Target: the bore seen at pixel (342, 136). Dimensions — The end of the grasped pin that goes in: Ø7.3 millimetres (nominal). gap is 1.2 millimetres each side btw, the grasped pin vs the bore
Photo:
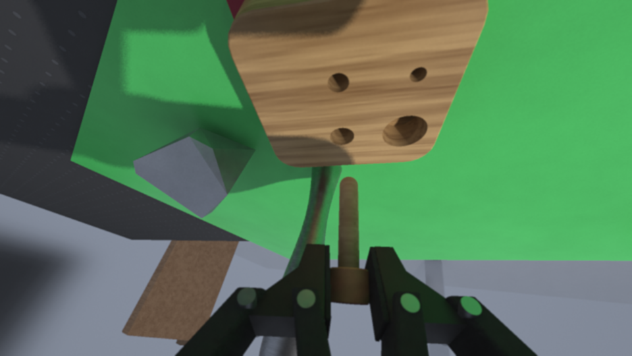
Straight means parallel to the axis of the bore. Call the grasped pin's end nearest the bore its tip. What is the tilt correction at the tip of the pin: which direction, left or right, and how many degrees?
Left, 2°
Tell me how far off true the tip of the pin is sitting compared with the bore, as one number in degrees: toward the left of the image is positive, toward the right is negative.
-2°
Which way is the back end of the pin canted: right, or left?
It's canted left.
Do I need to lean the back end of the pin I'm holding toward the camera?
Yes.
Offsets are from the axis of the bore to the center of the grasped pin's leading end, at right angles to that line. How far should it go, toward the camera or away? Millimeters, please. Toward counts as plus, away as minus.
+9 mm
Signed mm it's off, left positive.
-2 mm
